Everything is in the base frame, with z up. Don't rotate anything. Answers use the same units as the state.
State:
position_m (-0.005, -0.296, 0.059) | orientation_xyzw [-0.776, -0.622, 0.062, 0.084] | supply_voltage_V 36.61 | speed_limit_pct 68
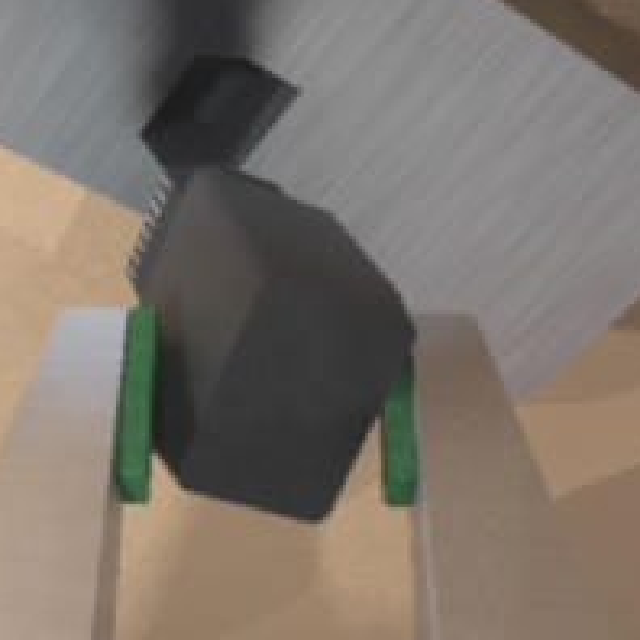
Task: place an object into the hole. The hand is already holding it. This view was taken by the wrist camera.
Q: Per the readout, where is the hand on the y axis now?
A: -0.296
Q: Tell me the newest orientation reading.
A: [-0.776, -0.622, 0.062, 0.084]
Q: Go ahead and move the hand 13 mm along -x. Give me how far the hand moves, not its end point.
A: (-0.013, 0.000, 0.000)
